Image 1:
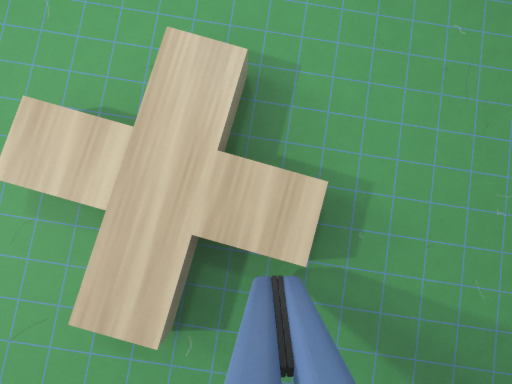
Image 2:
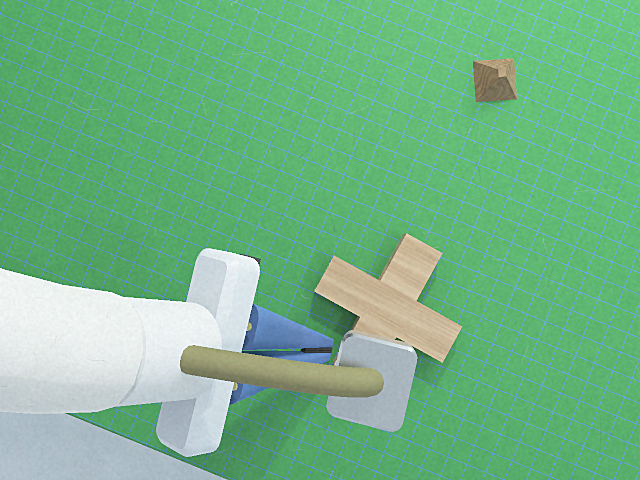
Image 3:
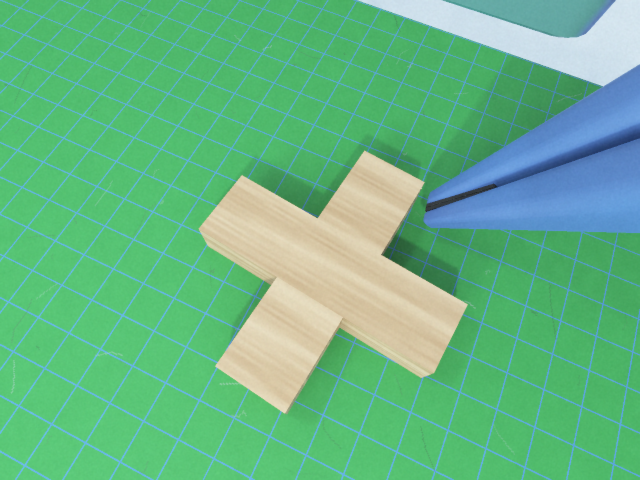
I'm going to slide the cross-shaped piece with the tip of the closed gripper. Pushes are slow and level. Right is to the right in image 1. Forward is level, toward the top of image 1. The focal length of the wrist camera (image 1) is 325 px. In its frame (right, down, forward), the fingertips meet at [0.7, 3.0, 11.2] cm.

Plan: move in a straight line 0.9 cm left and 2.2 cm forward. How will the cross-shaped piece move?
It slides, and turns counterclockwise by about 10° (seen from above).

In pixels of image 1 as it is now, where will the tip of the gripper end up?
[252, 215]

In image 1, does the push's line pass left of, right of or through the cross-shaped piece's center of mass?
Right of it

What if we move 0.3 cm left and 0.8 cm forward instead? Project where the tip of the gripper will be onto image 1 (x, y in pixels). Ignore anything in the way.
[268, 255]

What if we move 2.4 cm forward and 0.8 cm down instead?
[275, 212]

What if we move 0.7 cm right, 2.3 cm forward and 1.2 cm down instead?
[291, 214]
